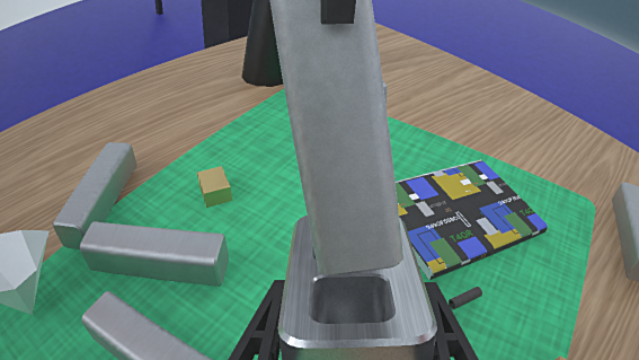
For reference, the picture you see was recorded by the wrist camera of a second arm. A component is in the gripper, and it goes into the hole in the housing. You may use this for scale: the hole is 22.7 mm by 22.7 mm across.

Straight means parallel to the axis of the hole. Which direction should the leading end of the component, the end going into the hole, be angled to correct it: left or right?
left

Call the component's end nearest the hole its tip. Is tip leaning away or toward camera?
toward

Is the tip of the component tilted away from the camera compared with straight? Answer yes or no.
no

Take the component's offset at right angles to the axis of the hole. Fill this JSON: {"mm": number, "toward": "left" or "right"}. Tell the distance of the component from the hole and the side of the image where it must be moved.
{"mm": 2, "toward": "left"}

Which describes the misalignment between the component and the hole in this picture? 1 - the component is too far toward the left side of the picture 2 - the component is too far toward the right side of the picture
2
